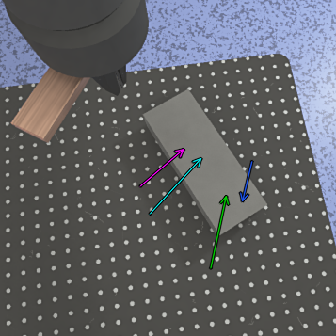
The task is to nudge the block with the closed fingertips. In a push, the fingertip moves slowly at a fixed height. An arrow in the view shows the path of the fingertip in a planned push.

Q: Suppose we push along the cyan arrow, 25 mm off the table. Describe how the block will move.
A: It slides along with almost no turn.
